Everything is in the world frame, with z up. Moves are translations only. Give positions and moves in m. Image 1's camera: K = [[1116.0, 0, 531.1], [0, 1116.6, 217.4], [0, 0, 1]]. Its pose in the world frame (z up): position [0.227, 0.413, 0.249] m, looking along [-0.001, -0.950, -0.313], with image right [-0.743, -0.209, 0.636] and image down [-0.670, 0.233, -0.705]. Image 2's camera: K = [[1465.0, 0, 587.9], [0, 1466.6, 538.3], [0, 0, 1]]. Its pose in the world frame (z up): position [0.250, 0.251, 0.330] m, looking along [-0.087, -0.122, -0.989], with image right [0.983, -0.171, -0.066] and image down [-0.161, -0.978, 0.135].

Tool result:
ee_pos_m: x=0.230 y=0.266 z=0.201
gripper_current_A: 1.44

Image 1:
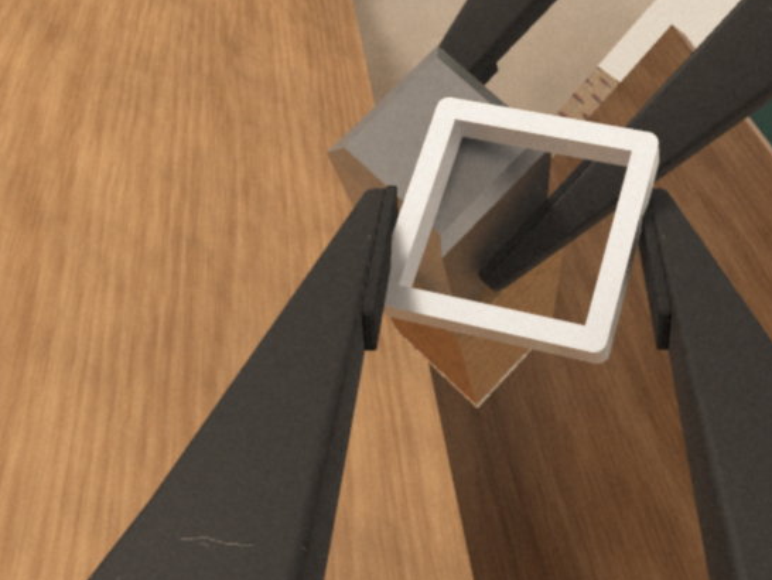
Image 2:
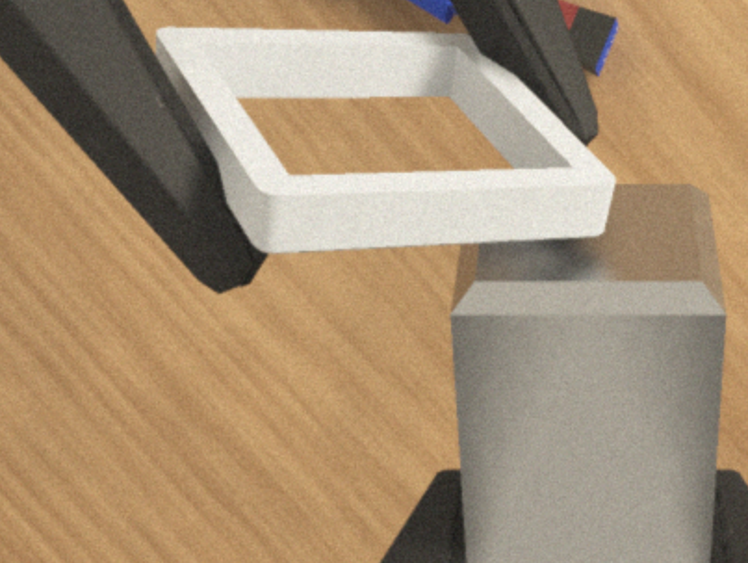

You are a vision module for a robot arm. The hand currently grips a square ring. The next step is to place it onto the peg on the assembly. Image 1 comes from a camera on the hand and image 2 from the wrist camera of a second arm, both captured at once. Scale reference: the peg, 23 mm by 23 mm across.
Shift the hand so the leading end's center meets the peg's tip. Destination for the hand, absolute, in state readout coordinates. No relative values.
x=0.247 y=0.257 z=0.199
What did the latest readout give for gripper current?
1.44 A
